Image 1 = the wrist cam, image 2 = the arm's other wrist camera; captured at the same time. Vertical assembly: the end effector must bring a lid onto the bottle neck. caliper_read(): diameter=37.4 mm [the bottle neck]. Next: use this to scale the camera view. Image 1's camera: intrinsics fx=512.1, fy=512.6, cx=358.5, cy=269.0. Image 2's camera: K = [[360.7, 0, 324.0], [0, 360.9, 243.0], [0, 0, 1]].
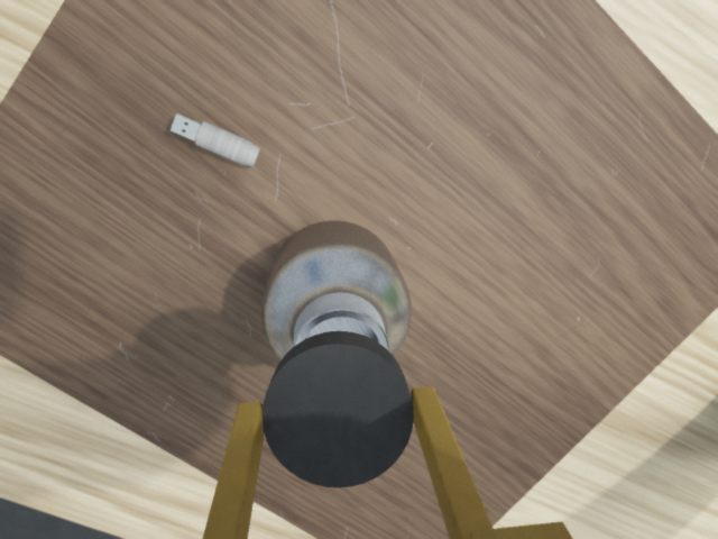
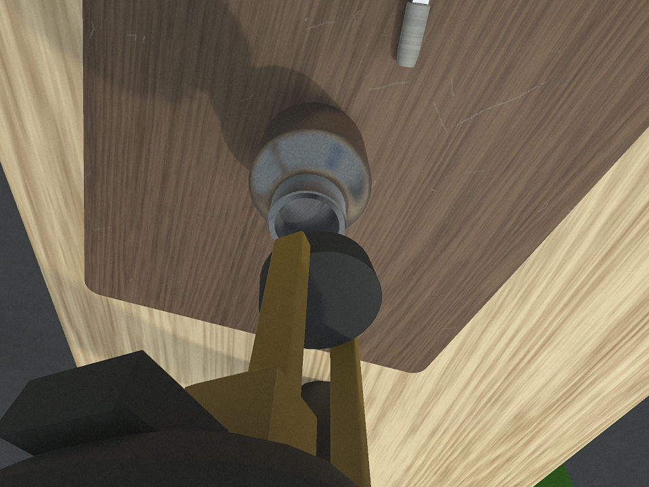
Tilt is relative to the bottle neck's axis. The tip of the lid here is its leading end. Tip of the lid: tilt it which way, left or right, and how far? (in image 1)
2° to the left

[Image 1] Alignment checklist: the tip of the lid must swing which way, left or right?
left

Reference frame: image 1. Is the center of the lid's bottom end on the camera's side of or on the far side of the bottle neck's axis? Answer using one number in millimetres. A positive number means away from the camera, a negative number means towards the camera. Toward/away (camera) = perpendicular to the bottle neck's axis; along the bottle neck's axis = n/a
-7.3

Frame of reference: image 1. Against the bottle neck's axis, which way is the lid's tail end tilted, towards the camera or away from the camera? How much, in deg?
Towards, 9 deg

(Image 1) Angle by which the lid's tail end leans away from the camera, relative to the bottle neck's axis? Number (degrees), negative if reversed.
-9
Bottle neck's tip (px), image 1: (341, 353)
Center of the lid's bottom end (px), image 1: (338, 397)
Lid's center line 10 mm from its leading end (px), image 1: (338, 411)
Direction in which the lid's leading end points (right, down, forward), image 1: [-0.03, -0.14, 0.99]
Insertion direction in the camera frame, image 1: [-0.08, -0.30, 0.95]
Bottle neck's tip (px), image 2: (306, 226)
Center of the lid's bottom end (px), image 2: (317, 280)
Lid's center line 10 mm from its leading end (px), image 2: (320, 297)
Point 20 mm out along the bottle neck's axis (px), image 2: (304, 252)
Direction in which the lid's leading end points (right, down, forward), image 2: [-0.13, -0.50, 0.86]
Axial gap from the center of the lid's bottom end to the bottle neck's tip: 43.0 mm
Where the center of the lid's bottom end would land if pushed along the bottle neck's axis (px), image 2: (319, 218)
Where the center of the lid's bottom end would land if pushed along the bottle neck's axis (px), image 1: (334, 337)
